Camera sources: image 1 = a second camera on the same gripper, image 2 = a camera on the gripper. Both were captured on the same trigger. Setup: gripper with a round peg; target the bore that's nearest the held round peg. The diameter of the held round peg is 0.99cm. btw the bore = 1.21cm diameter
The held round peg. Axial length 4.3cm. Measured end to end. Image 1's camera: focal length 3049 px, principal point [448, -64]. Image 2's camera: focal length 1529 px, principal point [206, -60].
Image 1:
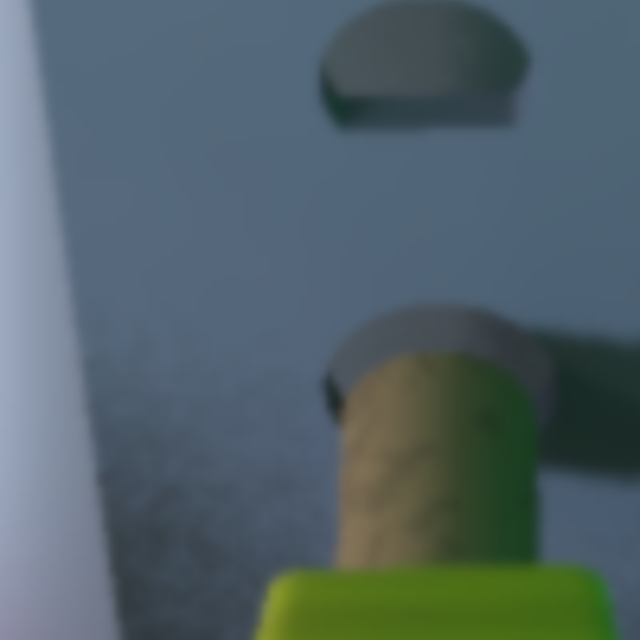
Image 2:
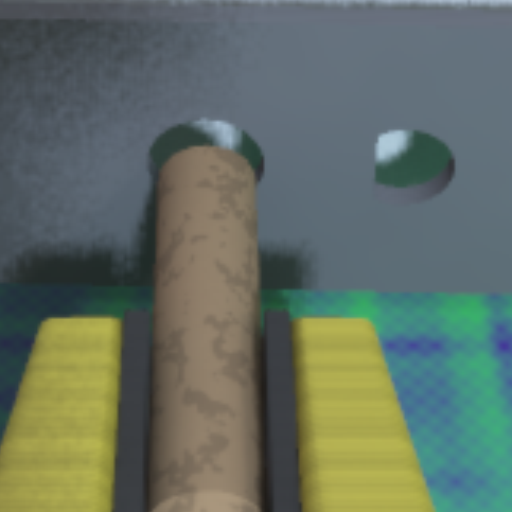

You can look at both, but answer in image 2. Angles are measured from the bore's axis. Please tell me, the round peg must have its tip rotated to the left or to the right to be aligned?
To the right.
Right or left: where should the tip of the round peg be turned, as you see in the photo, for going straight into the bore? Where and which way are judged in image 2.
right
